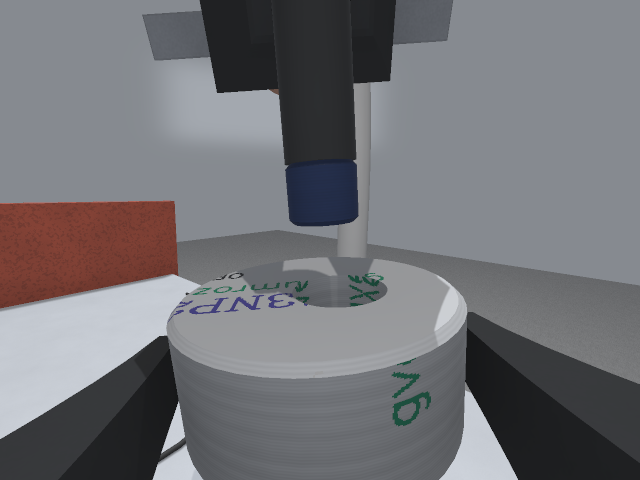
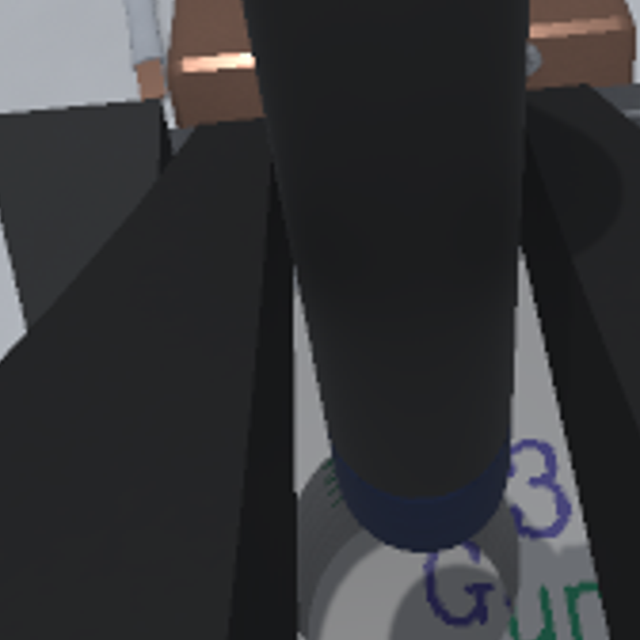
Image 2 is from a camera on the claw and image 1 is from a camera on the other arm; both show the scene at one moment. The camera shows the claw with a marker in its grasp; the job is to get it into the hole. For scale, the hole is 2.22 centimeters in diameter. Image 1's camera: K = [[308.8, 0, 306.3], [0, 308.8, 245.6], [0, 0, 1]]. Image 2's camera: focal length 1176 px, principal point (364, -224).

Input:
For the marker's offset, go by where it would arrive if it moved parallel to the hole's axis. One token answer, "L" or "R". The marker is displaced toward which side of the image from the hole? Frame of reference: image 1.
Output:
L
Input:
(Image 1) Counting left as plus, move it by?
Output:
-2.5 mm
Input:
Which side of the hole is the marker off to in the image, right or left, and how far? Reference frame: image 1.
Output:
Left, 2.5 mm
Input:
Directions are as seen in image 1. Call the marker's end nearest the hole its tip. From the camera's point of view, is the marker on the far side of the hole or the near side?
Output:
The near side
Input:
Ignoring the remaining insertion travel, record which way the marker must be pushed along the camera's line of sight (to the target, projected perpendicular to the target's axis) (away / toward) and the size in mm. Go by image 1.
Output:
Away, 2.3 mm
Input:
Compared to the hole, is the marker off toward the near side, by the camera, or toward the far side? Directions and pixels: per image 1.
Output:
Toward the near side, 2.3 mm.
